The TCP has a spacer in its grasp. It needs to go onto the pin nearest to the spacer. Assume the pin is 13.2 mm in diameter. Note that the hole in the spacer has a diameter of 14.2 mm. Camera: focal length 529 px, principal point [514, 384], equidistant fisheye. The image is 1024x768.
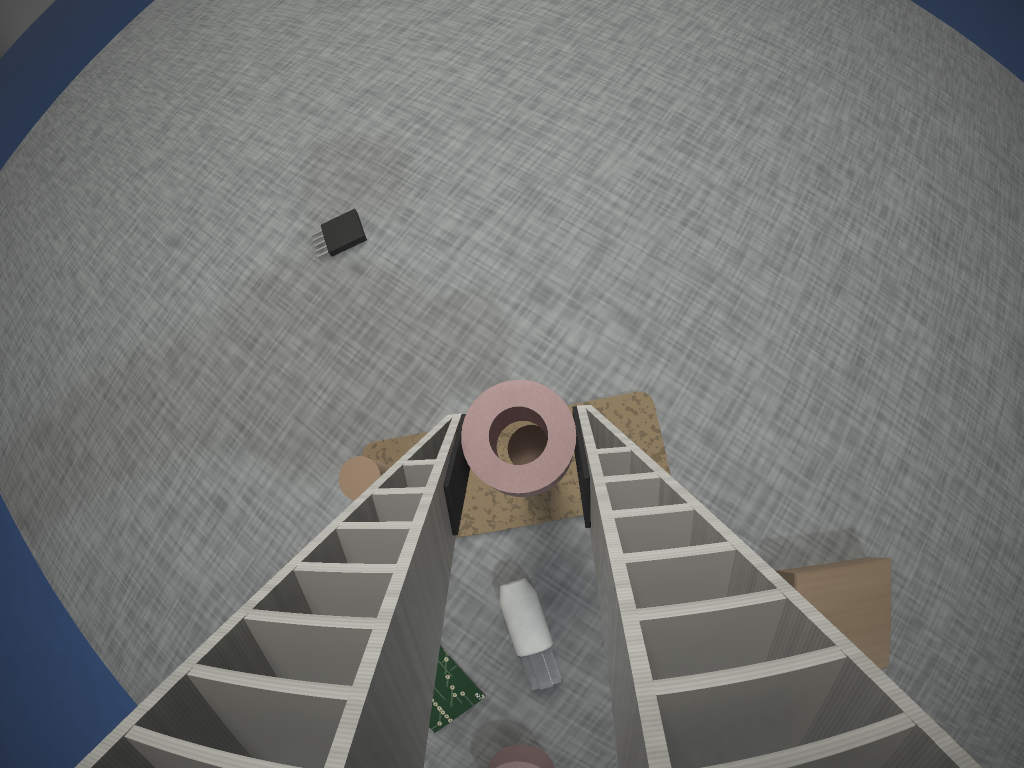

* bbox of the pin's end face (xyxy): [507, 424, 555, 471]
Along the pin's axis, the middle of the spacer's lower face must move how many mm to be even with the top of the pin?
Unclear from nearly end-on: about 0 to 11 mm. A look from the side would help.
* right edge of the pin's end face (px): [555, 447]
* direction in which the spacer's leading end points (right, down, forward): [0.07, 0.26, 0.96]
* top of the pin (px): [531, 448]
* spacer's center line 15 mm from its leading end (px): [519, 437]
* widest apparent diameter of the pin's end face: 48 px
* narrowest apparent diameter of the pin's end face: 47 px
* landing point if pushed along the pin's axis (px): [523, 448]
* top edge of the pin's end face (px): [531, 424]
